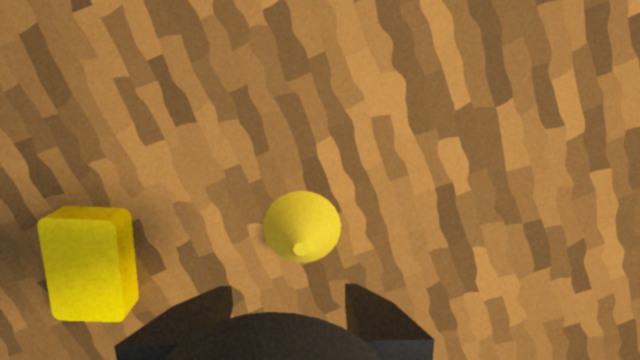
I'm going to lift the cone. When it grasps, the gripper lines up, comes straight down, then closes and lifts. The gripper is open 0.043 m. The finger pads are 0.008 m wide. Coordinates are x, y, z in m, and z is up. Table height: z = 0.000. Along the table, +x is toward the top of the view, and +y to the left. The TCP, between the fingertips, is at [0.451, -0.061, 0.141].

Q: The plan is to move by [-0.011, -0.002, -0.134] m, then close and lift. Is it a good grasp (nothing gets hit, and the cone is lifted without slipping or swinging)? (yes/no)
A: no
